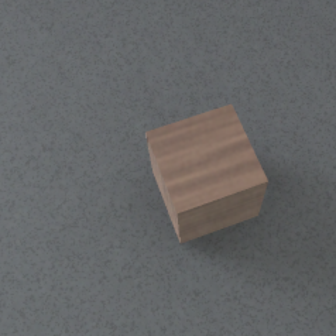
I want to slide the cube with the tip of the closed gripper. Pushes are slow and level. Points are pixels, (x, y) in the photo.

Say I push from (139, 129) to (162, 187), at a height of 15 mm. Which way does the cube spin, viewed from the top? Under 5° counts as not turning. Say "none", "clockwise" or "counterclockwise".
counterclockwise
